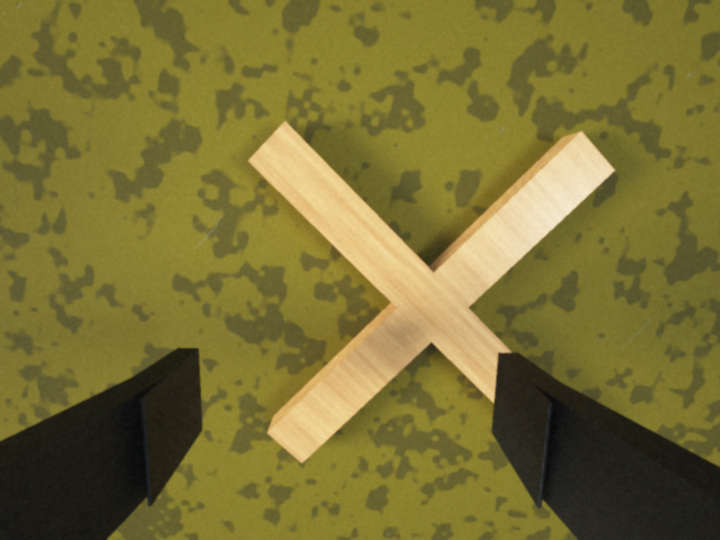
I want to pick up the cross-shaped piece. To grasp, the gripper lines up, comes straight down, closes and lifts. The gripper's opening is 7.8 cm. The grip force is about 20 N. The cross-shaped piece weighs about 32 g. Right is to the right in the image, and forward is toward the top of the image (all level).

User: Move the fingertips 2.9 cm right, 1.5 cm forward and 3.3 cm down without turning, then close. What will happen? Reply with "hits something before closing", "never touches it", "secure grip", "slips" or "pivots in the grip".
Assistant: secure grip

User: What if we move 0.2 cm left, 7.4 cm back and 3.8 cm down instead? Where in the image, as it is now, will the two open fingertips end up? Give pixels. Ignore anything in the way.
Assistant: (244, 522) and (443, 523)

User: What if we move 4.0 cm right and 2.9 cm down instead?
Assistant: (352, 348) and (579, 351)

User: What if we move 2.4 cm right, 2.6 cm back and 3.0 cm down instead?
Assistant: (306, 417) and (525, 420)

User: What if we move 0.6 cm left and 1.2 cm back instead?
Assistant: (182, 430) and (471, 432)

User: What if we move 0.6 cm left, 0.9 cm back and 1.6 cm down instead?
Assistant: (204, 393) and (455, 396)

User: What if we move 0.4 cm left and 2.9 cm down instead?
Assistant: (222, 349) and (452, 352)

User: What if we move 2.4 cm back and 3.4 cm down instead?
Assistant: (241, 408) and (457, 410)
